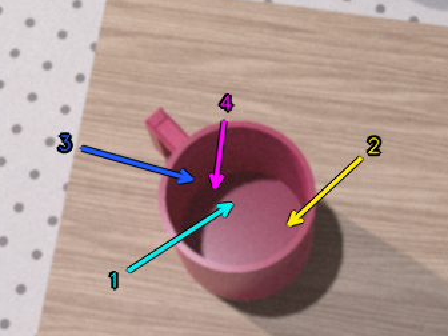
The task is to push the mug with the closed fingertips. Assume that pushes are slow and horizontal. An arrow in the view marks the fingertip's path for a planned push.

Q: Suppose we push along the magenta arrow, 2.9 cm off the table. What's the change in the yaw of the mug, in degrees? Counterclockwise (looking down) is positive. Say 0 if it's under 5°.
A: 23
